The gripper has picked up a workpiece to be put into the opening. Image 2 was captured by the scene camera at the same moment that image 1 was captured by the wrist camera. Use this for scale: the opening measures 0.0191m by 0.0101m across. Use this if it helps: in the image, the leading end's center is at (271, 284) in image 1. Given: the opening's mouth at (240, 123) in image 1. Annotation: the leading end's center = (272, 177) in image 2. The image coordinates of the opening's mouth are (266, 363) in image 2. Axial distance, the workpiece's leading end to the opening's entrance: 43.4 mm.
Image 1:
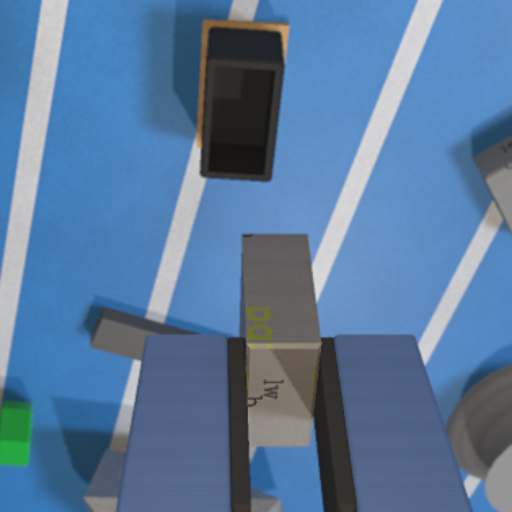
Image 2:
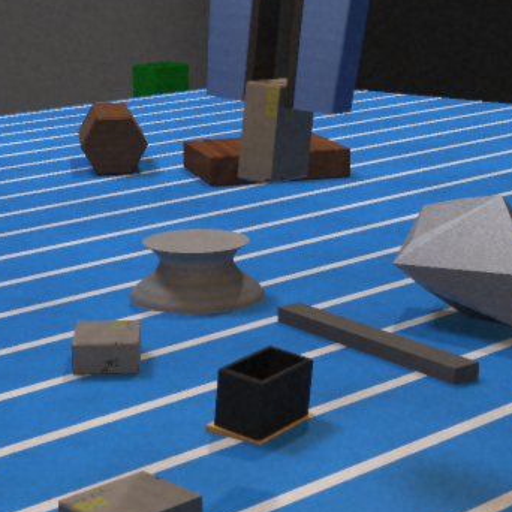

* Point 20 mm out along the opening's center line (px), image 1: (240, 179)
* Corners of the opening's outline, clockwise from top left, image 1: (214, 66), (275, 70), (264, 175), (207, 171)
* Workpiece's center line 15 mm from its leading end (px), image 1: (277, 359)
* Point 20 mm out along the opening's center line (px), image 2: (273, 282)
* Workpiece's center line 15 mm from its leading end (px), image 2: (279, 112)
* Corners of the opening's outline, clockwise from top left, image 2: (225, 368), (270, 347), (306, 359), (262, 380)
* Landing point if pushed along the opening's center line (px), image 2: (257, 354)
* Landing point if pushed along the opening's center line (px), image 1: (265, 142)

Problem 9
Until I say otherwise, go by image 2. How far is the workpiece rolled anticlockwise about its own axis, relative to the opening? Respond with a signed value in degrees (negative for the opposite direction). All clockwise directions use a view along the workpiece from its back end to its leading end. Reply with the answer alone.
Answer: 3

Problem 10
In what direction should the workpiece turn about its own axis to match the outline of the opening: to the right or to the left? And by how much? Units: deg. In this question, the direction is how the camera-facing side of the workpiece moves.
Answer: 3° left

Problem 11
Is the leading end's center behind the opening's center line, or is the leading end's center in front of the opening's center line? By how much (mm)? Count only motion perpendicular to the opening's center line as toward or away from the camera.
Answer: 5 mm behind

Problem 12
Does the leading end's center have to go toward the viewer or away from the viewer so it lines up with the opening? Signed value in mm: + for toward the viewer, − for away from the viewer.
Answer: 5

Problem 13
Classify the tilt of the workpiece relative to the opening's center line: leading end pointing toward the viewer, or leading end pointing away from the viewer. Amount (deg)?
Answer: 4° toward

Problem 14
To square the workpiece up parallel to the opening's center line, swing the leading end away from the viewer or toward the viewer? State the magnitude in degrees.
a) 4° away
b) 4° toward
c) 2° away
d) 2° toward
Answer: a

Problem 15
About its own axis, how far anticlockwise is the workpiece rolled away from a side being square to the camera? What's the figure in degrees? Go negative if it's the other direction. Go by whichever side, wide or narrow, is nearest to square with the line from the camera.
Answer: -28
